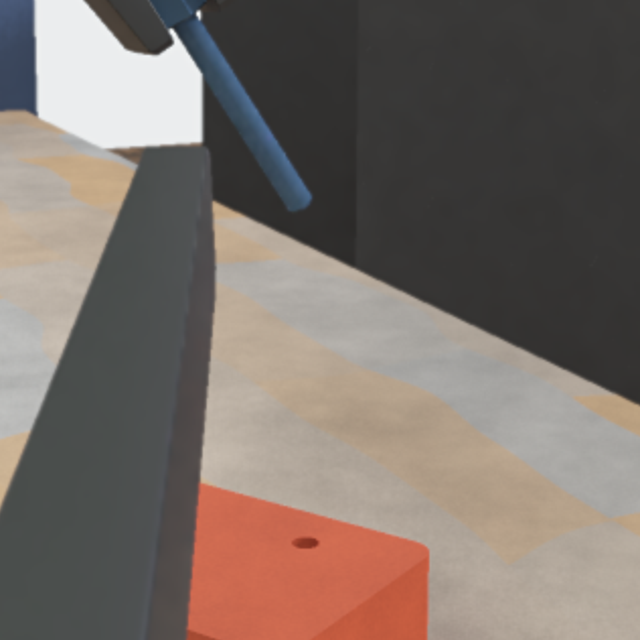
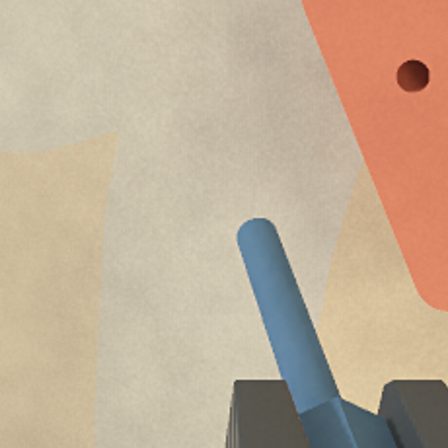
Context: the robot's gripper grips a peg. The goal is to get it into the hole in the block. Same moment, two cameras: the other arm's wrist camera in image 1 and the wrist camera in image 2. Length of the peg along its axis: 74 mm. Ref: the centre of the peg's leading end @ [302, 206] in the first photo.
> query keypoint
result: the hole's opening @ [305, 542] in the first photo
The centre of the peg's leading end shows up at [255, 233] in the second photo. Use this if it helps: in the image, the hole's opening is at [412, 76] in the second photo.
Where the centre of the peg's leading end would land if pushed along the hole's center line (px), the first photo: [300, 538]
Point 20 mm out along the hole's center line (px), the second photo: [378, 107]
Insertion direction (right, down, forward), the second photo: [0.53, -0.45, 0.72]
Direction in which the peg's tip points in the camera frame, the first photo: [0.50, 0.81, 0.31]
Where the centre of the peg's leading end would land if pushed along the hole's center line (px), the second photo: [410, 89]
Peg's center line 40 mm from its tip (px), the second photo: [315, 400]
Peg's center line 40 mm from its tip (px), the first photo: [201, 47]
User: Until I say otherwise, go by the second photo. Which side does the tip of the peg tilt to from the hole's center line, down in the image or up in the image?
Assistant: Up
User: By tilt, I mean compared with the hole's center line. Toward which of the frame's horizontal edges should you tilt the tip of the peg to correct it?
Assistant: Toward the bottom edge
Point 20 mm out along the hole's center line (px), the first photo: [305, 454]
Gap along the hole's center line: 73.7 mm
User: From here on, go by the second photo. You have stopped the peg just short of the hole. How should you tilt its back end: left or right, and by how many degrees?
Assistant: Left, 32.2°
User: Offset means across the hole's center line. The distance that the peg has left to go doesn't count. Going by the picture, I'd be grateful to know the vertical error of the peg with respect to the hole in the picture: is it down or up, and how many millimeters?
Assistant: Down, 2.5 mm
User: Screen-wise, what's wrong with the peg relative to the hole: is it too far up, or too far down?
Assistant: It's too far down on the screen.
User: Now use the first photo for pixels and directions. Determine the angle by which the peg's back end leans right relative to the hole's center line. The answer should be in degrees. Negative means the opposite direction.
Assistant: -30.7
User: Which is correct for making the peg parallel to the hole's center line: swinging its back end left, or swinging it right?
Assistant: Right
